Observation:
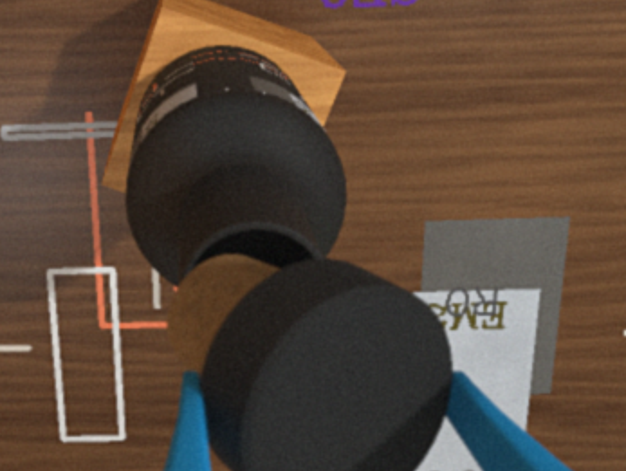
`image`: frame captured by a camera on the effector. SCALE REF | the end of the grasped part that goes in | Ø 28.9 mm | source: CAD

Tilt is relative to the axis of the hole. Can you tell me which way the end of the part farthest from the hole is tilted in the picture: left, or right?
Right
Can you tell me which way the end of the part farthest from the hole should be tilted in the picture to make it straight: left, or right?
Left
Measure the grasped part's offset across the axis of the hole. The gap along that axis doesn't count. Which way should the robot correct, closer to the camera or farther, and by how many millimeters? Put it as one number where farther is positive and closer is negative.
+4 mm
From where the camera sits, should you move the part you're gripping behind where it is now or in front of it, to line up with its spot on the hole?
Behind
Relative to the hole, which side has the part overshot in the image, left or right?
Left
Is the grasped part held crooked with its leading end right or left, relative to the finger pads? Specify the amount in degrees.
Left, 25°
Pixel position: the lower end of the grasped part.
(222, 313)
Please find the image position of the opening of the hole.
(255, 294)
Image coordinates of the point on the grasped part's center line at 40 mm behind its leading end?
(349, 406)
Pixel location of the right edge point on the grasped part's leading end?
(273, 292)
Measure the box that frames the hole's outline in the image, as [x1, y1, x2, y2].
[186, 229, 325, 356]
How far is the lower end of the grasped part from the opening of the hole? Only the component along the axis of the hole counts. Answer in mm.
16 mm
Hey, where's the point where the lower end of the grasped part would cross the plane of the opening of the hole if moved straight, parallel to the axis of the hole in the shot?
(218, 280)
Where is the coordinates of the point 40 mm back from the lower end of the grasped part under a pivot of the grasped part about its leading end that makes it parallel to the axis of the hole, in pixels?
(236, 429)
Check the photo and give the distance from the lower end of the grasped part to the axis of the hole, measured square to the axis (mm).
9 mm
